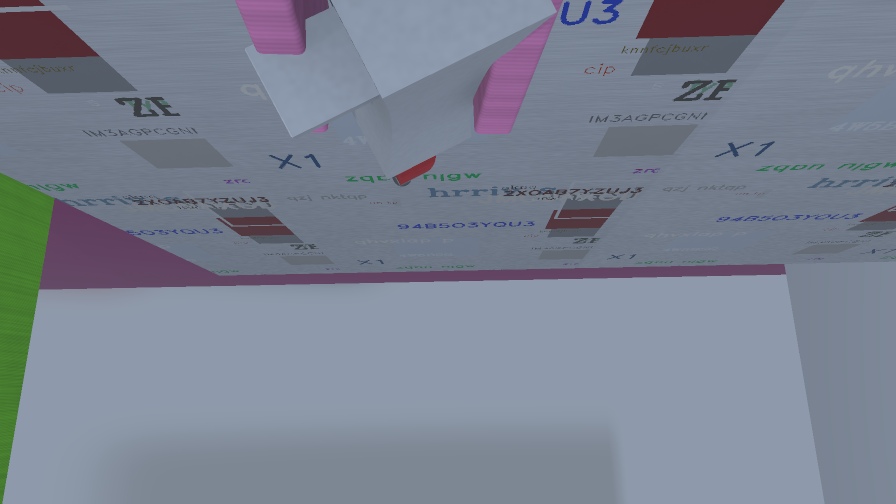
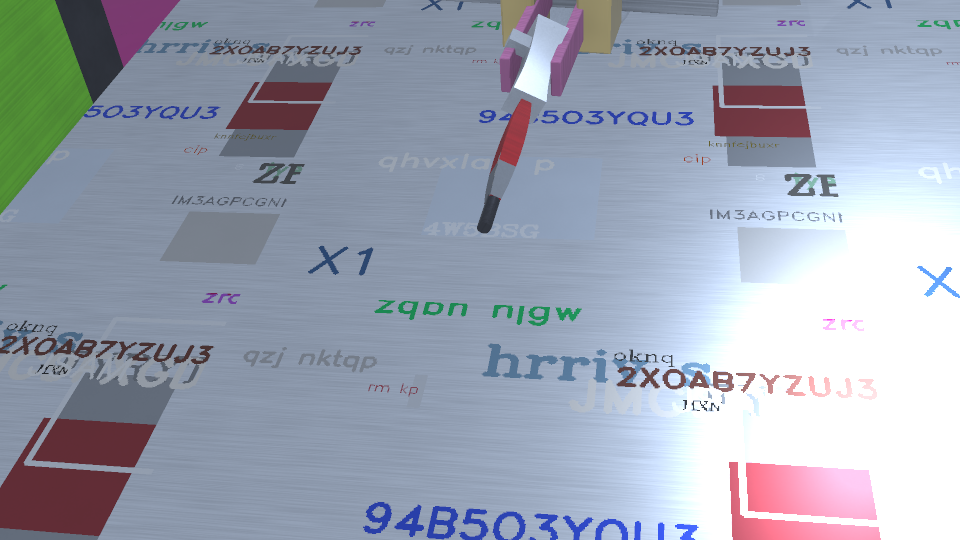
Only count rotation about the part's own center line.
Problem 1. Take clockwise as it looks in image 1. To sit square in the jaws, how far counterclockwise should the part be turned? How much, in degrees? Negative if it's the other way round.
-27
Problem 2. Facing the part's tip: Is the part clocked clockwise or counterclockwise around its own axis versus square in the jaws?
Clockwise
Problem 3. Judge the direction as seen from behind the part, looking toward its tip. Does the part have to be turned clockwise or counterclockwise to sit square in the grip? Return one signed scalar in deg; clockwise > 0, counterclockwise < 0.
27
